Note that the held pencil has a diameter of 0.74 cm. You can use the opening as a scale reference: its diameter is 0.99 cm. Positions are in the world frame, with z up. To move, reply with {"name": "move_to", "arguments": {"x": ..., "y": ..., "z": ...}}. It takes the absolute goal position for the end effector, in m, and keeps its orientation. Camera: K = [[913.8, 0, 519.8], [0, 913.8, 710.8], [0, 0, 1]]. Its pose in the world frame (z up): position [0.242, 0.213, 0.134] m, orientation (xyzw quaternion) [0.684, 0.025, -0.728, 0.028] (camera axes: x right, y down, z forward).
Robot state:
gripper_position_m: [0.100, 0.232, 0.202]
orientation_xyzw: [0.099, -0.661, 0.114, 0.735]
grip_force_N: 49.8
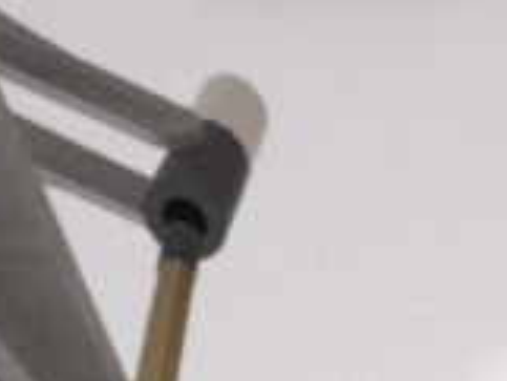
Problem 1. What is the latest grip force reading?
49.8 N
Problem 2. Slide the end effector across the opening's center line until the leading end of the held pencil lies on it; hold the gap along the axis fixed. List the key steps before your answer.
Now at [0.100, 0.232, 0.202]
Move by [-0.004, -0.003, 0.006]
x: 0.100 - 0.004 = 0.096
y: 0.232 - 0.003 = 0.229
z: 0.202 + 0.006 = 0.208
So: {"name": "move_to", "arguments": {"x": 0.096, "y": 0.229, "z": 0.208}}
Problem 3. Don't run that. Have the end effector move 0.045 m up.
{"name": "move_to", "arguments": {"x": 0.100, "y": 0.232, "z": 0.247}}
